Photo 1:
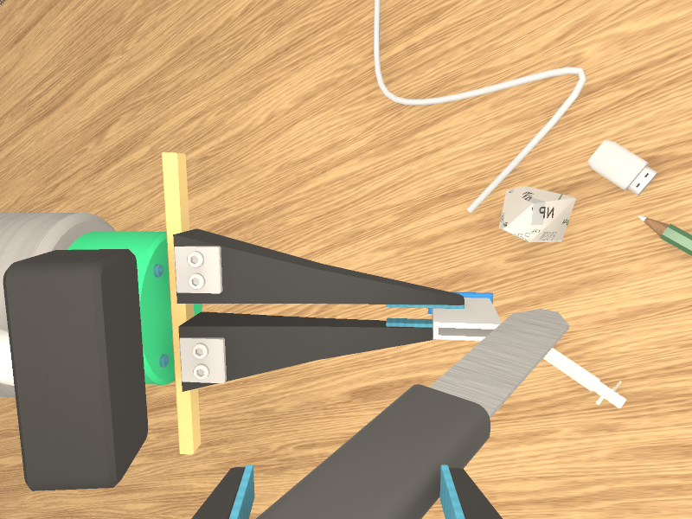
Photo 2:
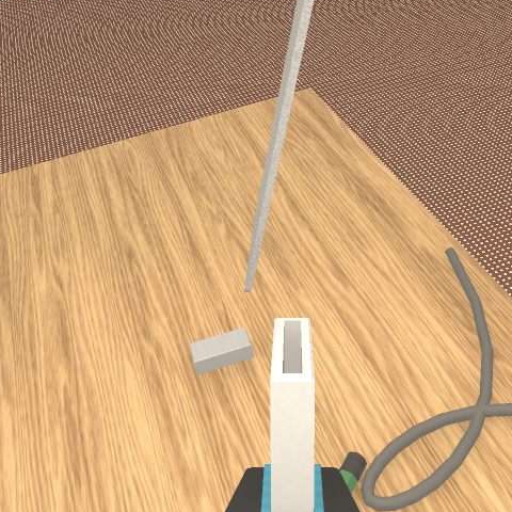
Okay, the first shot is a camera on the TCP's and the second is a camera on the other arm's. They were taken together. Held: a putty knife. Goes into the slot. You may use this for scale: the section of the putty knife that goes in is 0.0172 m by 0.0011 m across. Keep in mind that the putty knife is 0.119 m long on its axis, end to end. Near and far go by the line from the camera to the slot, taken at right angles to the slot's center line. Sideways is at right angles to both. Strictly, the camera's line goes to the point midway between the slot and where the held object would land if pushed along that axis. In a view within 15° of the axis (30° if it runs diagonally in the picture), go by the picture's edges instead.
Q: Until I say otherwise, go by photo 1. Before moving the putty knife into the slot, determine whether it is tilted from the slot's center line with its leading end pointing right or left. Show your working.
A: Leading end at [549, 311]
50 mm back along its center line: [475, 384]
If it were straight, that would be at [599, 366]
The difference has a component of 117.1 px left
At about 4.38 px/mm, that's 117.1 / 4.38 = 26.7 mm
Its back end leans asin(26.7 / 50) = 32° that way, so its leading end points right
Final answer: right

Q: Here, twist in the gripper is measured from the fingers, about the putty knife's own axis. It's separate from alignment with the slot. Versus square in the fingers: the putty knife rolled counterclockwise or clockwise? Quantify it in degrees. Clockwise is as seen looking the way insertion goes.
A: counterclockwise, 6°
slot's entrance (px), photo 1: [467, 332]
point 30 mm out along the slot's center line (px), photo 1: [476, 363]
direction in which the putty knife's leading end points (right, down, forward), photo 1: [0.63, -0.30, 0.71]
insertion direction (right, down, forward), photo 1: [0.15, -0.16, 0.98]
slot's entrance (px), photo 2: [292, 344]
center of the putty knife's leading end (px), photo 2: [247, 280]
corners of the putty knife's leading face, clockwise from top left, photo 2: [247, 269], [250, 270], [247, 292], [244, 292]
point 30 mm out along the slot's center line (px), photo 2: [292, 139]
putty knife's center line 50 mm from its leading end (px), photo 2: [297, 36]
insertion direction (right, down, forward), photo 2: [0.00, 0.98, 0.21]
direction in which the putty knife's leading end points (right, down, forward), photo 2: [-0.18, 0.71, 0.68]
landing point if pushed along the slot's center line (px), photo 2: [247, 289]
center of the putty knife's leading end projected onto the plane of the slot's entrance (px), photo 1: [548, 309]

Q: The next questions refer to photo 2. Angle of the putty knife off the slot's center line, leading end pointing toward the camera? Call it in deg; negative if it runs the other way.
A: -32

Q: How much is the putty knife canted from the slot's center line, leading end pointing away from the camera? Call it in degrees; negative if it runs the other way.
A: 32
